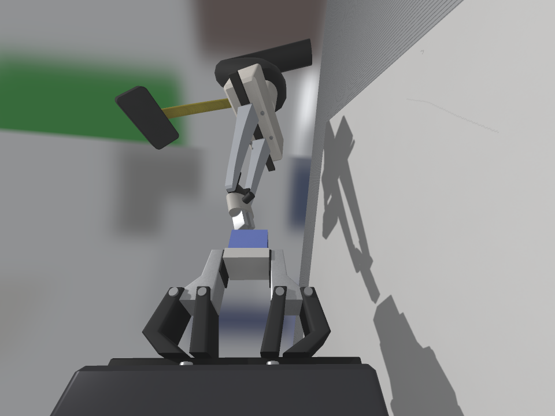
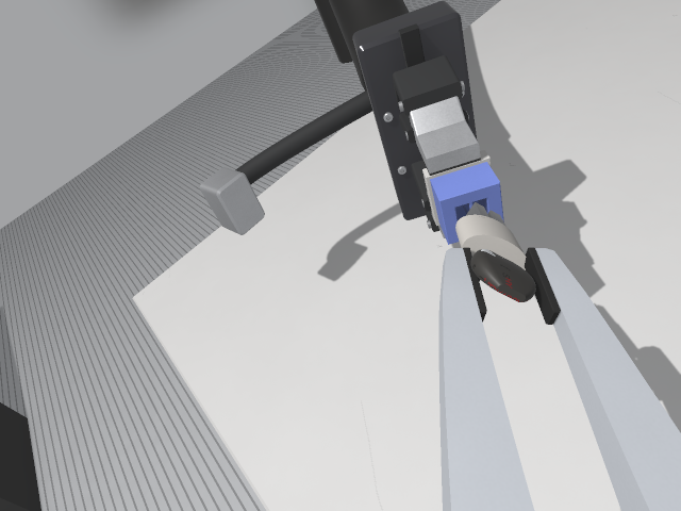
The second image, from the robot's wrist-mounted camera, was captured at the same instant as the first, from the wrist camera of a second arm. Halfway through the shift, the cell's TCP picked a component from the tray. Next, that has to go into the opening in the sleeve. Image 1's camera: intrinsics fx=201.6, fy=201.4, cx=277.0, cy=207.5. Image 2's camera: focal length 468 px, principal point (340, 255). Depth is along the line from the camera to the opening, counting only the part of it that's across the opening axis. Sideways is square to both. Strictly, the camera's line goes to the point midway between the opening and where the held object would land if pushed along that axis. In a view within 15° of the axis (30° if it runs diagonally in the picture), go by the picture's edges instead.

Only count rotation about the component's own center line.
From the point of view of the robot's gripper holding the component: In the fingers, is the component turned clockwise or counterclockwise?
clockwise
